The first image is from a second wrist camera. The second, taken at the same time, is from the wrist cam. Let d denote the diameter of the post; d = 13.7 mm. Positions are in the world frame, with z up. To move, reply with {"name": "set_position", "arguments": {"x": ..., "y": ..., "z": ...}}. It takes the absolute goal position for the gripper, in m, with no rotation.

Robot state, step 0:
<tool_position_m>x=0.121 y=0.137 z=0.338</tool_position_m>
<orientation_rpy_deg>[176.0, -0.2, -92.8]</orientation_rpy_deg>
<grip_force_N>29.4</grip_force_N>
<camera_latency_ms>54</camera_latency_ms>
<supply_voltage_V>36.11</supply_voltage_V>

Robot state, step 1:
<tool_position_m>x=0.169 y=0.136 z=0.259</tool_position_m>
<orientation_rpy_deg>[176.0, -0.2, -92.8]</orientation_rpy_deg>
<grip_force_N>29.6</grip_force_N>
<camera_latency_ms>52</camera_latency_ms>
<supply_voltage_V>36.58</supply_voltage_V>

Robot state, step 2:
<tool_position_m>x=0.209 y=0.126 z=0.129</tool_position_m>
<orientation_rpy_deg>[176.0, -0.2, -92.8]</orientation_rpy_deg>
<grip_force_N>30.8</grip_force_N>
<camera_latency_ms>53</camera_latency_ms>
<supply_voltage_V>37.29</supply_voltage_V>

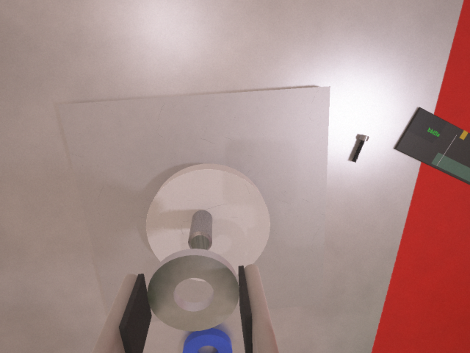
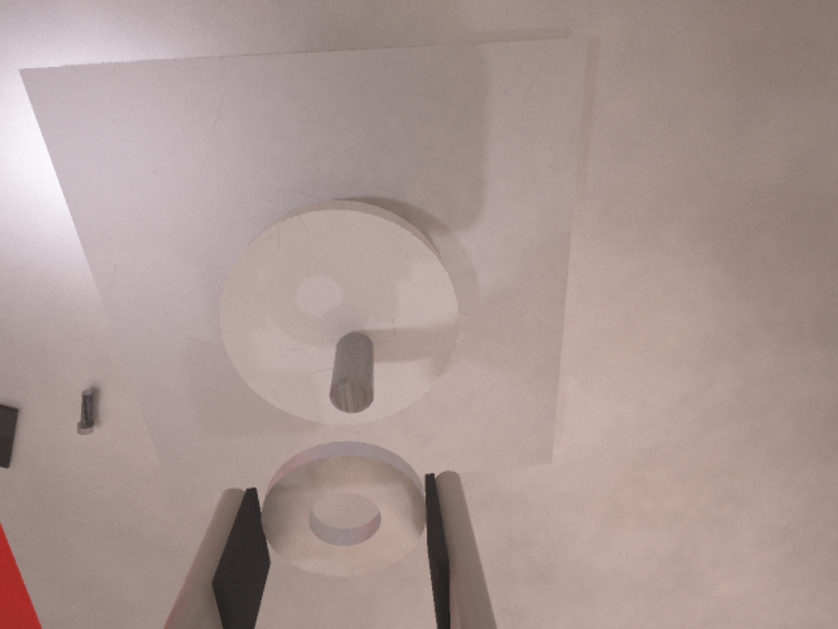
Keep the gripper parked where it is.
{"name": "set_position", "arguments": {"x": 0.209, "y": 0.126, "z": 0.129}}
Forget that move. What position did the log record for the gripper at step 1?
x=0.169 y=0.136 z=0.259
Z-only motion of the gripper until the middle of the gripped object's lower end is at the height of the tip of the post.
{"name": "set_position", "arguments": {"x": 0.209, "y": 0.126, "z": 0.090}}
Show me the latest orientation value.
[176.0, -0.2, -92.8]
